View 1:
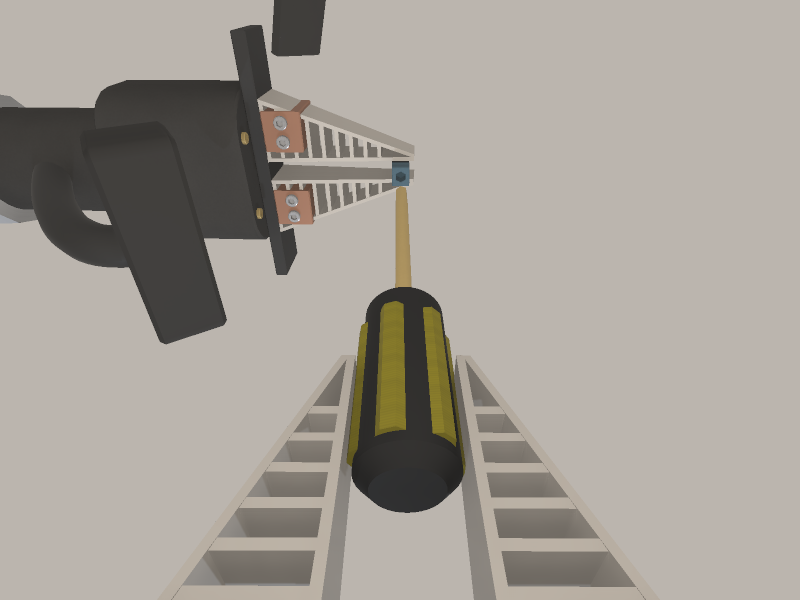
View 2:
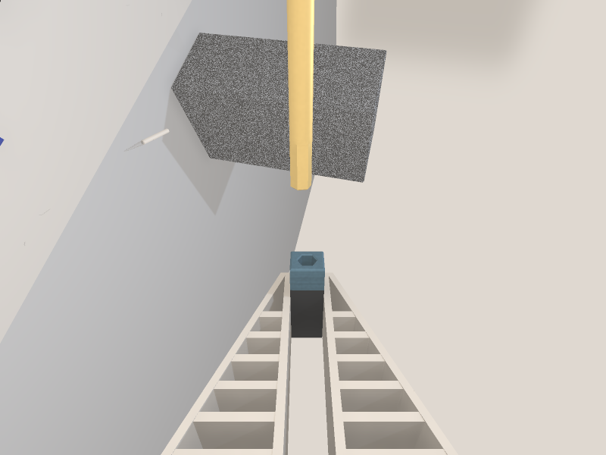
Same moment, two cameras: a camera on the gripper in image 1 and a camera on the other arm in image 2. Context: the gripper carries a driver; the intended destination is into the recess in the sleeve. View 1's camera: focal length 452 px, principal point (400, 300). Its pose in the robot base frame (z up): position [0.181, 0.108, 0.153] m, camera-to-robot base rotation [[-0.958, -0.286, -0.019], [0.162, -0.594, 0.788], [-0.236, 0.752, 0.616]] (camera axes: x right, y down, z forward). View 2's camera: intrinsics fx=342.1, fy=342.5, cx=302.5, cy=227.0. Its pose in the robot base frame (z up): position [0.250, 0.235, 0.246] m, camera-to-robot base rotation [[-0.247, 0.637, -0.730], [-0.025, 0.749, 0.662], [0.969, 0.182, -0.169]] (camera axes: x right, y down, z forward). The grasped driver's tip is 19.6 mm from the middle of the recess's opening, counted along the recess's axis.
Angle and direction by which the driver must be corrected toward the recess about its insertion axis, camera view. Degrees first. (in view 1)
11° clockwise
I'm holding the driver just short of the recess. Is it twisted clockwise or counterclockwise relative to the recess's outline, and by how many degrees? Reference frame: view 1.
Counterclockwise, 11 degrees.
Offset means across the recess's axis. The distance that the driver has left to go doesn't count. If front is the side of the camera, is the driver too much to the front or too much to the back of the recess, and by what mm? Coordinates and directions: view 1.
Too much to the front, 1.5 mm.
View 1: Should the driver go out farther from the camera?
Yes
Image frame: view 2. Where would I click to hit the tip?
(301, 186)
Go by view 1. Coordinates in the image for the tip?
(401, 191)
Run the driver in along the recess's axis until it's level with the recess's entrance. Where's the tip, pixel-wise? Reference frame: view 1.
(401, 173)
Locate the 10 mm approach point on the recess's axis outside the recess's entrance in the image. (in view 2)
(307, 225)
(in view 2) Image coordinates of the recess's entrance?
(307, 259)
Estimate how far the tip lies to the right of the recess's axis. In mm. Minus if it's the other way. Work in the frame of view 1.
0.4
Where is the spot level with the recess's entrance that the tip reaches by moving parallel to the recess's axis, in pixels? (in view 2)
(301, 258)
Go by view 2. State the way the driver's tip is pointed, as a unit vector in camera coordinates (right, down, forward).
[0.00, 0.85, 0.53]
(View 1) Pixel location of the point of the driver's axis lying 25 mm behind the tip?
(402, 218)
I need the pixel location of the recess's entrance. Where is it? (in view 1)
(400, 177)
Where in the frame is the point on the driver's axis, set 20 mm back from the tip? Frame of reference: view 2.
(300, 88)
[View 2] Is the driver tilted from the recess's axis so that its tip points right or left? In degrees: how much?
0°
